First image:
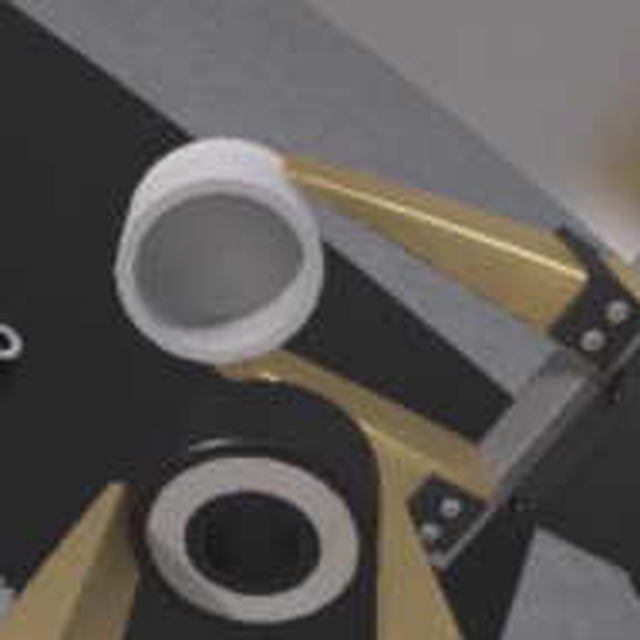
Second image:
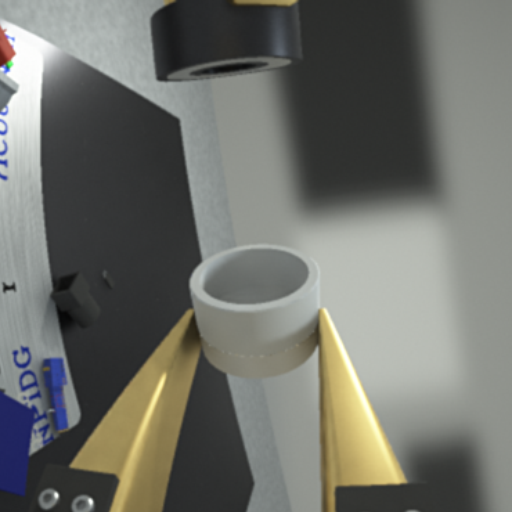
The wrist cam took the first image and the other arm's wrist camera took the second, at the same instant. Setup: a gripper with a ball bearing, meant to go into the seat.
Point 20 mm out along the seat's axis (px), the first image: [218, 323]
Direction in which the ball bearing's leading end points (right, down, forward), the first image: [0.01, -0.64, 0.77]
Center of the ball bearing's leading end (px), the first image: [263, 479]
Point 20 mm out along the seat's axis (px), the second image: [248, 208]
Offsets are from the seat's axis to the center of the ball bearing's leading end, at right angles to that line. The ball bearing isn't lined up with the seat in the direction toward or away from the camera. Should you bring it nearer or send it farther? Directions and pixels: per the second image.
Farther
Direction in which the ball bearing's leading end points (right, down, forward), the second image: [0.07, 0.84, 0.53]
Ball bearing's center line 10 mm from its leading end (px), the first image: [255, 525]
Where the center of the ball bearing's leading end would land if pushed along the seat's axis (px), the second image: [246, 287]
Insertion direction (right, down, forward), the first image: [-0.14, -0.64, 0.76]
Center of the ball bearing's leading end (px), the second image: [229, 68]
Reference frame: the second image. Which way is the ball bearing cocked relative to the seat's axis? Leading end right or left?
Right
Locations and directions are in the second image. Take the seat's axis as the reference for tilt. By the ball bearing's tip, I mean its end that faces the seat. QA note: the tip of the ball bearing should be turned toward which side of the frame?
Left
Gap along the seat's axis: 0.0571 m
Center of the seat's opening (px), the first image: [219, 274]
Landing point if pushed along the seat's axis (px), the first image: [253, 298]
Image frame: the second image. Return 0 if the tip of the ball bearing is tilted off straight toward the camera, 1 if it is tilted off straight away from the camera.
0
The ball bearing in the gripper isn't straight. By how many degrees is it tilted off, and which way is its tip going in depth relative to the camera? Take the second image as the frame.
8°, tip toward the camera
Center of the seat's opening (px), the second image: [254, 273]
